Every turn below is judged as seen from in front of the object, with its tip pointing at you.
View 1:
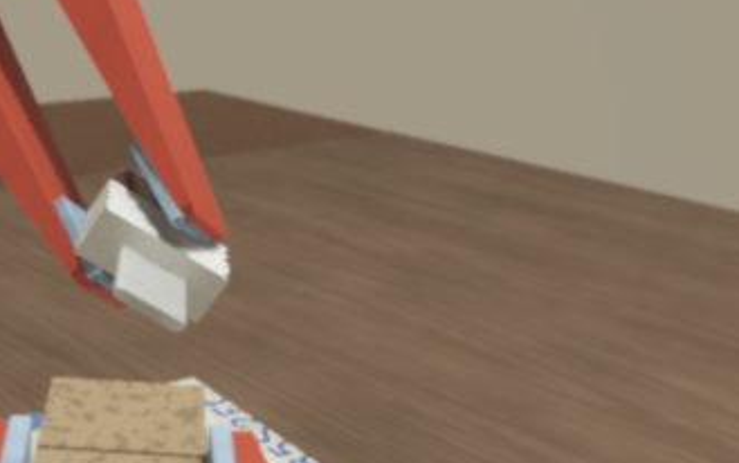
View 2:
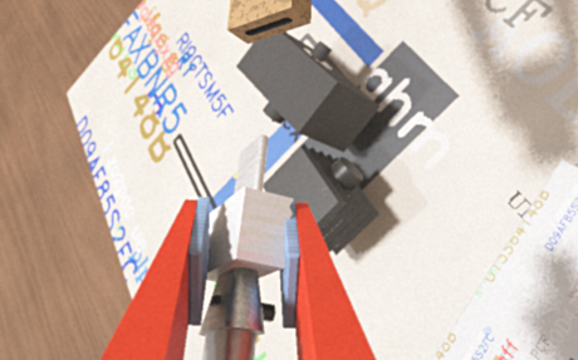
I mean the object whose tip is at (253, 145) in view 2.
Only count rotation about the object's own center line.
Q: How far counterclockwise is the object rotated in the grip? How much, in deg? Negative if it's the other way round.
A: 21
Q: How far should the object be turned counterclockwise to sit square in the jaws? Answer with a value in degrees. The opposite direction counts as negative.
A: -21
